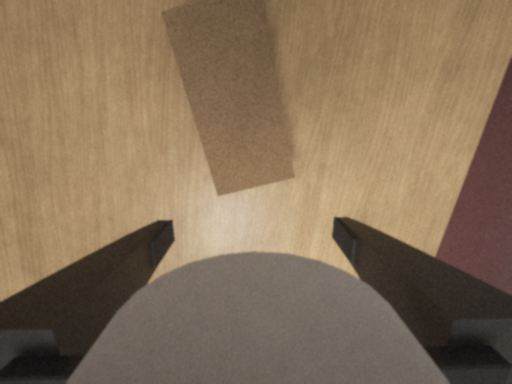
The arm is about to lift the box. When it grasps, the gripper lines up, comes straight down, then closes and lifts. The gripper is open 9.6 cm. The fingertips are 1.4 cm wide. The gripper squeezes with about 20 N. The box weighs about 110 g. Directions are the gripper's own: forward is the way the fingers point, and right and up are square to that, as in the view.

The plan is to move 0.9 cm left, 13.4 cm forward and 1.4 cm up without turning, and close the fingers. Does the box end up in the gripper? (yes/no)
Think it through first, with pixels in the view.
Open fingertips: [202, 167] and [286, 166]
Their height above the table: 0.5 cm
Way in: a finger hits the box at [290, 177].
Answer: no
